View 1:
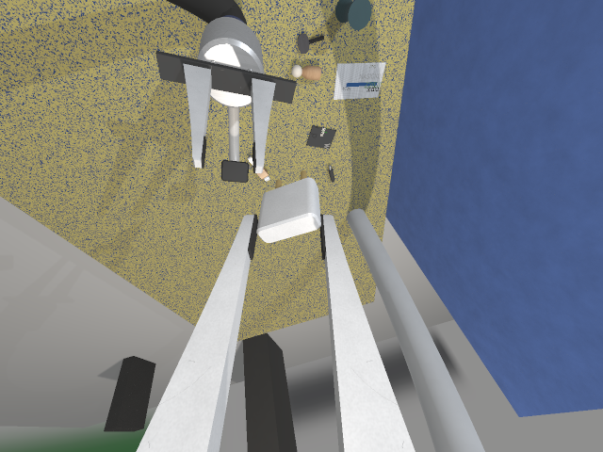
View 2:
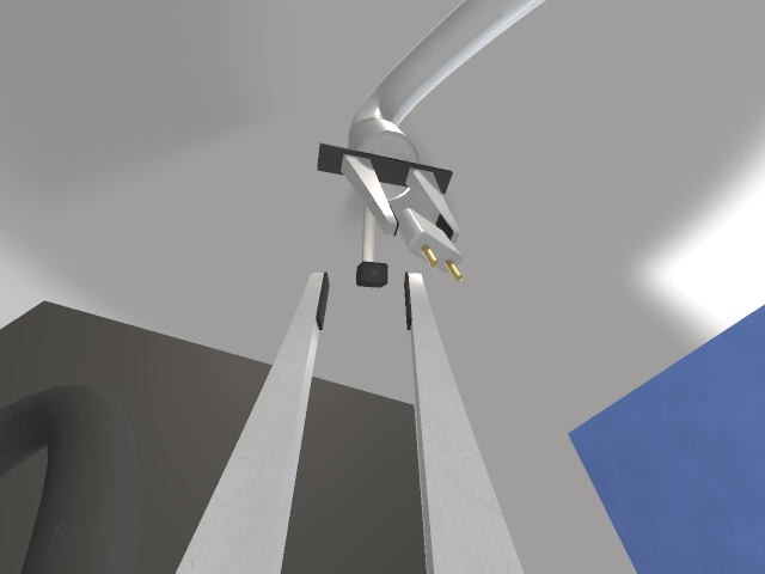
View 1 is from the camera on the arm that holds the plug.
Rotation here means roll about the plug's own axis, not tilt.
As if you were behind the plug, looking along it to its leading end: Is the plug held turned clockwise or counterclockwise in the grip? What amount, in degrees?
Counterclockwise, 23°
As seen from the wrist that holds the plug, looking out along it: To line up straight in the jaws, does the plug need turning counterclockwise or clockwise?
Clockwise
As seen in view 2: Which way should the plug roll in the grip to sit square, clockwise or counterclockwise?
Counterclockwise
